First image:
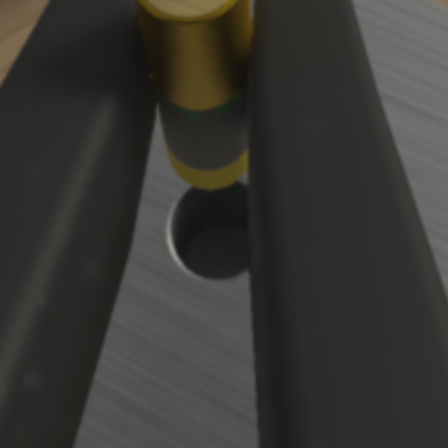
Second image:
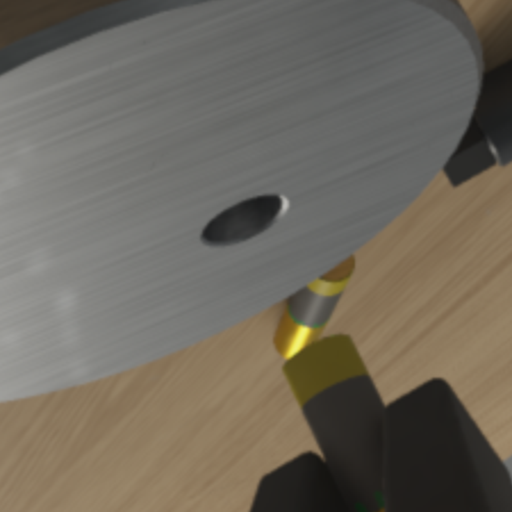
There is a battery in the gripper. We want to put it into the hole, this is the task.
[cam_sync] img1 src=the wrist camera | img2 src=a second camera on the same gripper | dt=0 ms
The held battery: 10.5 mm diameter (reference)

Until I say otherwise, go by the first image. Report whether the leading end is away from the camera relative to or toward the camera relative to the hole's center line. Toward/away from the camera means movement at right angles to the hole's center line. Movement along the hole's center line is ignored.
Away
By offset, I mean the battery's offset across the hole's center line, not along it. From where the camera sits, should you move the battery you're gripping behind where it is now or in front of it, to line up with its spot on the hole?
In front
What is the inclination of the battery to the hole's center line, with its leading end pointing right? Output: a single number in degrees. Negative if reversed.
0
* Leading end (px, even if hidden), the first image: [211, 143]
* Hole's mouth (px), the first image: [218, 225]
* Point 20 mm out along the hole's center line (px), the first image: [211, 173]
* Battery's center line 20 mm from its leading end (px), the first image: [203, 74]
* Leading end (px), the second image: [315, 351]
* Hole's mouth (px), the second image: [244, 221]
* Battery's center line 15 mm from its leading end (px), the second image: [362, 447]
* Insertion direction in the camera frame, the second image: [-0.44, -0.85, 0.28]
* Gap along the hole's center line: 20.7 mm
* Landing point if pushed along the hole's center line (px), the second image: [254, 225]
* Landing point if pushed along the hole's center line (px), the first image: [219, 200]
